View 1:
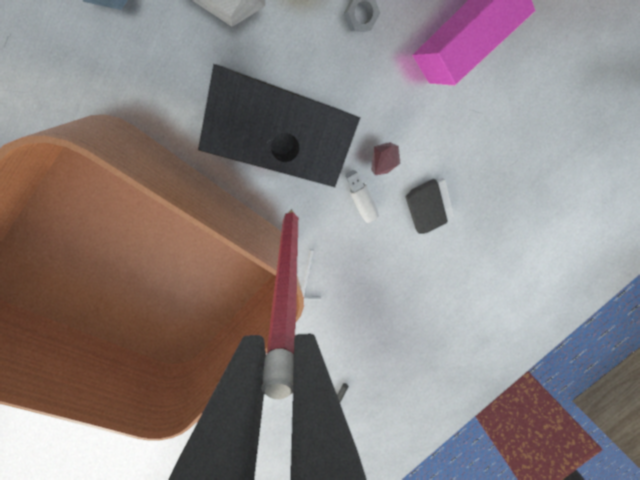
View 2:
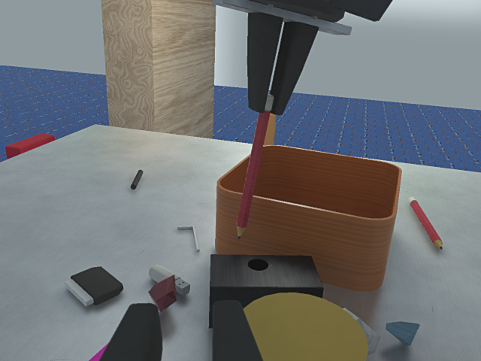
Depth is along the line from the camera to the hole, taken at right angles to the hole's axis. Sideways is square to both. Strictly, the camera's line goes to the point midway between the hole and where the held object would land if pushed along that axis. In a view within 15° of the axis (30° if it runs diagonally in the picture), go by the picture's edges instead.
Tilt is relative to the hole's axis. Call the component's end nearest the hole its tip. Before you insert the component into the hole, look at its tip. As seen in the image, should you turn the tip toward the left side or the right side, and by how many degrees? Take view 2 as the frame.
The right side, 8 degrees
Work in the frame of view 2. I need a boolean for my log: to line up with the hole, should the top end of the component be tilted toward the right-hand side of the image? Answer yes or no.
no
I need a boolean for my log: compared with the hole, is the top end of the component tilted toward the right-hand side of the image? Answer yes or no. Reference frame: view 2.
yes
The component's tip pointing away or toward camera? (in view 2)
toward
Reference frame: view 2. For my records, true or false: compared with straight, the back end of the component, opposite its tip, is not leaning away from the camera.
False
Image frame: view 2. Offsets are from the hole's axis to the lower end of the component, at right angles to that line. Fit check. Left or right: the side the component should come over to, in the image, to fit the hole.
Right
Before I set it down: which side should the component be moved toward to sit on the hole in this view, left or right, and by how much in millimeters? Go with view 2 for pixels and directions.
Right, 15.8 millimeters
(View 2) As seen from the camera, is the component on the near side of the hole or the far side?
far
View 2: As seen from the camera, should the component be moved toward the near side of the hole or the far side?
near
